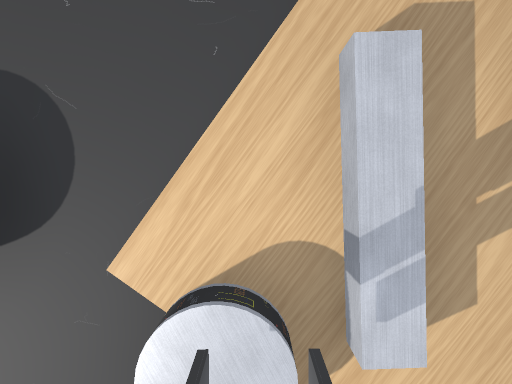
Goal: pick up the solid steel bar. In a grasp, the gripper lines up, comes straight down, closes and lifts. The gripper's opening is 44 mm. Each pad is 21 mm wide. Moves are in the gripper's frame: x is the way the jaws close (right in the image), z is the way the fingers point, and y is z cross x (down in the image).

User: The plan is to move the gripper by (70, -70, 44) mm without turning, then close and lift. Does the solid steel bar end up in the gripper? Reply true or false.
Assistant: true

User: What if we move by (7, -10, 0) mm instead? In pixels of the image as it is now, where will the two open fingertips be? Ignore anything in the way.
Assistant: (224, 349) and (323, 349)

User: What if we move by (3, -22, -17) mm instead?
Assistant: (210, 341) and (323, 340)

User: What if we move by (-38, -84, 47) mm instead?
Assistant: (152, 182) and (228, 181)

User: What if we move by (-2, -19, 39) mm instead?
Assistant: (214, 298) and (293, 297)

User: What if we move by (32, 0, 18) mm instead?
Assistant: (278, 350) and (367, 349)

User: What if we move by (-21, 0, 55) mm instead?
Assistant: (187, 318) and (259, 318)
